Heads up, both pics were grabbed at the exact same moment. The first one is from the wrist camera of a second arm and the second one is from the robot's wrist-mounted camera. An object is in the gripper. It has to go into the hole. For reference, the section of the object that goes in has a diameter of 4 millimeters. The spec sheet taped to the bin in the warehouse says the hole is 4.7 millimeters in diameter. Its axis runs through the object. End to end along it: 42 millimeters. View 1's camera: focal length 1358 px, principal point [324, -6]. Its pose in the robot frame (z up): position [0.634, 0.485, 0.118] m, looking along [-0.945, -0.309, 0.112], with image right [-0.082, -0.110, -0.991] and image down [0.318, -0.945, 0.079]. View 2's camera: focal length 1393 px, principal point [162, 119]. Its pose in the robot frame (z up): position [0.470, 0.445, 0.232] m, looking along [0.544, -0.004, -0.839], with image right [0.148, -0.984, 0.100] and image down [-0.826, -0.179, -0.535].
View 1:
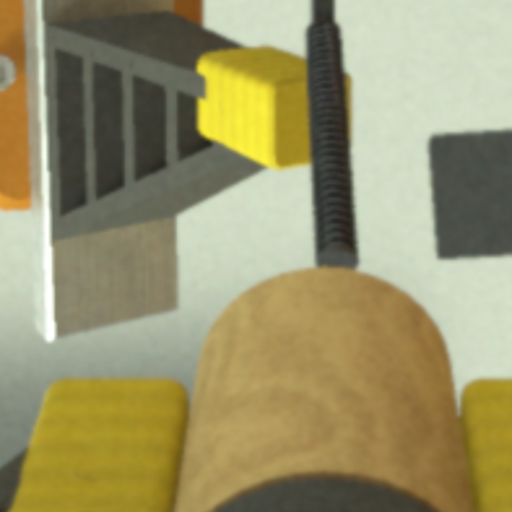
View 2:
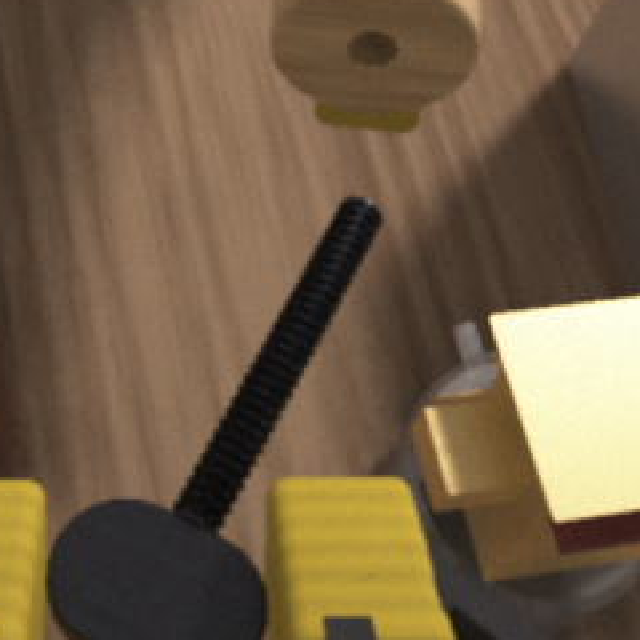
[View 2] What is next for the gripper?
Tilt the object's back end 19 deg right and 4 deg farther from the camera, pivoting on its tip. Move the object 1 mm closer to the camera. Then slide it straight in.
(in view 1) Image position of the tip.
[337, 264]
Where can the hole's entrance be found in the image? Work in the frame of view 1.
[324, 377]
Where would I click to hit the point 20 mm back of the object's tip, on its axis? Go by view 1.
[327, 107]
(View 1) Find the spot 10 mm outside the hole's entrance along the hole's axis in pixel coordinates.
[324, 306]
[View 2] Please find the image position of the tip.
[362, 211]
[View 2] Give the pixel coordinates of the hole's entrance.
[372, 50]
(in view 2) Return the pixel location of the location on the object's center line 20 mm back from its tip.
[261, 399]
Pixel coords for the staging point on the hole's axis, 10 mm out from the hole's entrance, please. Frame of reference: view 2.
[367, 137]
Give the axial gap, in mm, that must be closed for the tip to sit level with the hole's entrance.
17 mm
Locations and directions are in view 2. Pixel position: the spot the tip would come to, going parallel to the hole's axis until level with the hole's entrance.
[372, 58]
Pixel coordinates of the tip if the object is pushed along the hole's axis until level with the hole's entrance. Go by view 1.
[339, 377]
